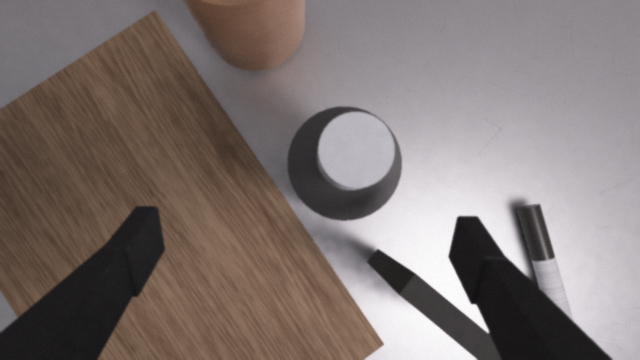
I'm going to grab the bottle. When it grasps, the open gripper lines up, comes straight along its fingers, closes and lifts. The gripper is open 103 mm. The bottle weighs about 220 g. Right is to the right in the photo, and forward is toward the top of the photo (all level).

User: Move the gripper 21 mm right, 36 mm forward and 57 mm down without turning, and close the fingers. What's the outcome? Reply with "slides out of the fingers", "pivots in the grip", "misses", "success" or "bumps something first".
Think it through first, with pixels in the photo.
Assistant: Open fingertips: (247, 150) and (449, 156)
Their height above the table: 103 mm
Way in: clear.
The fingers overlap it by 53 mm from their tips.
Width at the pads: 55 mm
Once gripped, the pads press on it head-on.
Weight: about 220 g
Center of mass: (338, 170)
The pads can hold that.
Answer: success

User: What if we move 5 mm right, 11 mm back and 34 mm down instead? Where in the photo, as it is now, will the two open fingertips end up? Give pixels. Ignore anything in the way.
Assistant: (202, 249) and (435, 255)

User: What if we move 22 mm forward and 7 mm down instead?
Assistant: (171, 169) and (443, 178)

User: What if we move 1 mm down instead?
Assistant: (163, 228) and (450, 236)

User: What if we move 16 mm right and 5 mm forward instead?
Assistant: (208, 215) and (495, 223)
